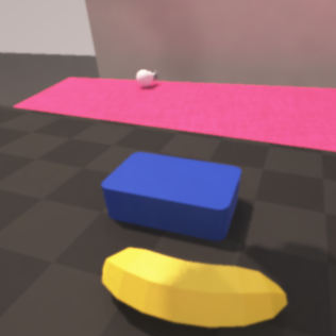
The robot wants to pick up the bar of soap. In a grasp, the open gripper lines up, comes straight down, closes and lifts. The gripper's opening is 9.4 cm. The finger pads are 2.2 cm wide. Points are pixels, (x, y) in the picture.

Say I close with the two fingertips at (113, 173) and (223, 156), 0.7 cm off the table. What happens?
A finger catches its edge, and pushes it aside.
